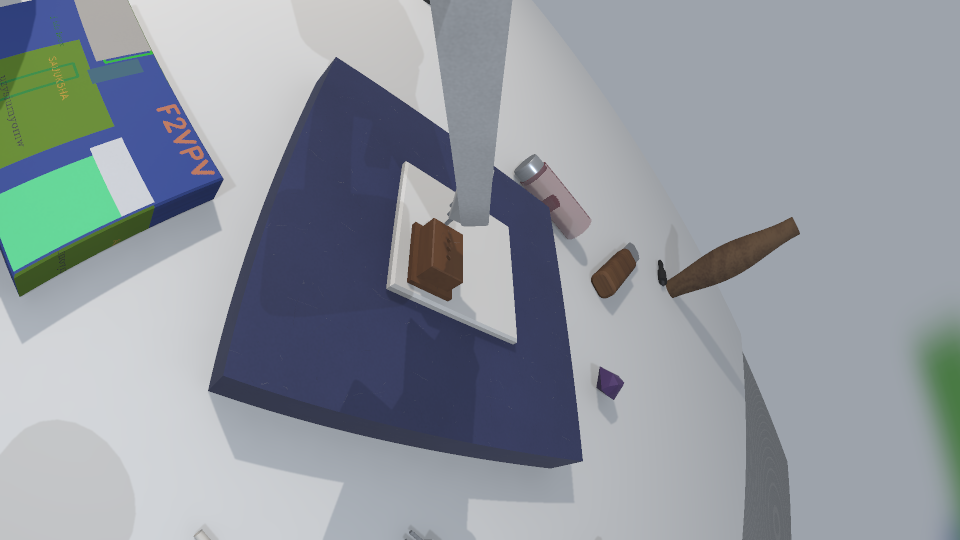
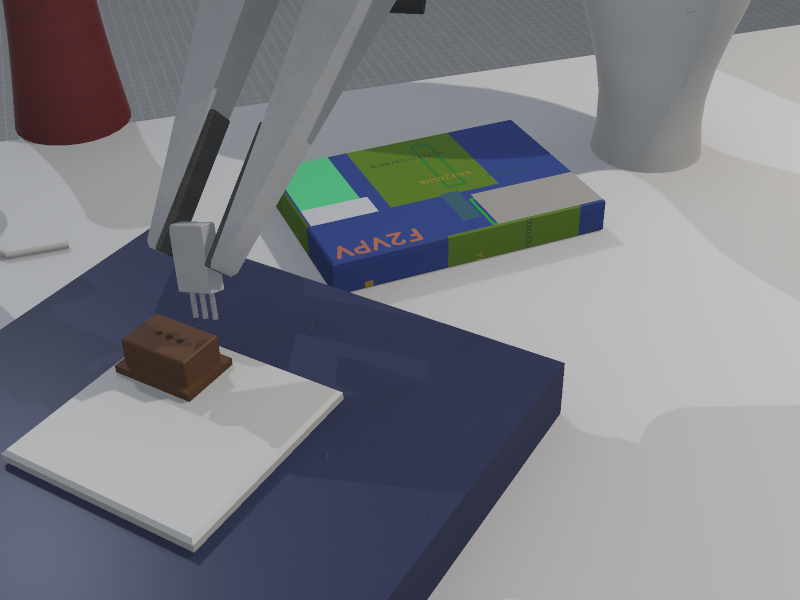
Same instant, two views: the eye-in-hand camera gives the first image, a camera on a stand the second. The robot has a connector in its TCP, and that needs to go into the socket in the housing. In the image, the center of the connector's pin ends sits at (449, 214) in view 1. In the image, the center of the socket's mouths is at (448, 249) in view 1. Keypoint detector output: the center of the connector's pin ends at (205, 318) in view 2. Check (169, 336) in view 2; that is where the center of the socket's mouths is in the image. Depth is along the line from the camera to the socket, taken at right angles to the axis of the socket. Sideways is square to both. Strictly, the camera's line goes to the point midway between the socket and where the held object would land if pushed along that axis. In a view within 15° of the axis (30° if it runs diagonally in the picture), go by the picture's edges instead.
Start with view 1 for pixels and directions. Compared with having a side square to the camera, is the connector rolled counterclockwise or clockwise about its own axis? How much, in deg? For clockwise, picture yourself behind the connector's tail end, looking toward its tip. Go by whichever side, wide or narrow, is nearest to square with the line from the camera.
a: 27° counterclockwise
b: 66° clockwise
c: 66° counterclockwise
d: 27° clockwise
a
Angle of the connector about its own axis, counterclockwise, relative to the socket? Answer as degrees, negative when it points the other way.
-4
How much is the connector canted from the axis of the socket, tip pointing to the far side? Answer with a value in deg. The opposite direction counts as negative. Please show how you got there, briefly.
Tip at (449, 214)
10 mm back along its center line: (462, 202)
If it were straight, that would be at (469, 198)
The difference has a component of 6.0 px to the near side
At about 1.67 px/mm, that's 6.0 / 1.67 = 3.6 mm
Its tail end leans asin(3.6 / 10) = 21° that way, so its tip points to the far side
Final answer: 21
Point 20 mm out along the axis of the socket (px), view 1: (492, 219)
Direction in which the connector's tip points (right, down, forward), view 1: [-0.48, 0.28, 0.83]
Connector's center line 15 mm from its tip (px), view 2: (196, 259)
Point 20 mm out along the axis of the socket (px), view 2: (158, 270)
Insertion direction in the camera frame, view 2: [0.02, 0.82, 0.57]
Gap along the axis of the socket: 5.6 mm
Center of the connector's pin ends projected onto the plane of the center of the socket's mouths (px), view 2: (208, 336)
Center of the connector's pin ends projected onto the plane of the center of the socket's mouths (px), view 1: (438, 222)
